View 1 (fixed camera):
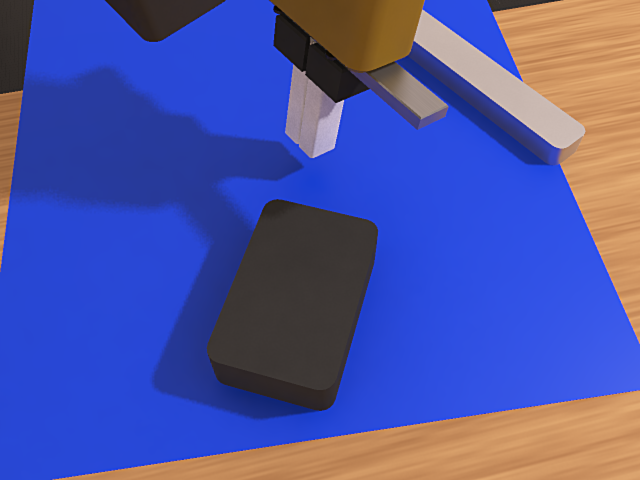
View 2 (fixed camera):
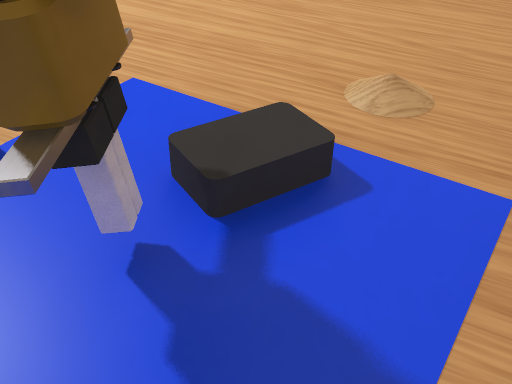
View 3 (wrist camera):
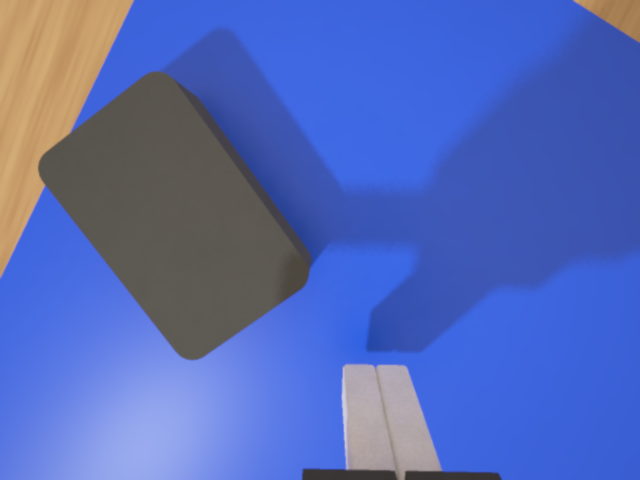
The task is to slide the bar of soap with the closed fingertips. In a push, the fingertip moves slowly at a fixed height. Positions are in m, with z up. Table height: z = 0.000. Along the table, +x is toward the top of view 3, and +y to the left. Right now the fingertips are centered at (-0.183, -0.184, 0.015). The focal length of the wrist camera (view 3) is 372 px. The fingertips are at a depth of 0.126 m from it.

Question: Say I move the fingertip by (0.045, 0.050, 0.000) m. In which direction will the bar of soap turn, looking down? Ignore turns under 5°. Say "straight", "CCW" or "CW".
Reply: straight

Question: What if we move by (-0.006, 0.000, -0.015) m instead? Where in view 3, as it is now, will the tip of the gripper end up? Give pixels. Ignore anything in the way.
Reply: (368, 378)

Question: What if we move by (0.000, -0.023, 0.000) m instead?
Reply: (442, 382)

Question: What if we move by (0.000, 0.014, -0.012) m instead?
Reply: (330, 365)
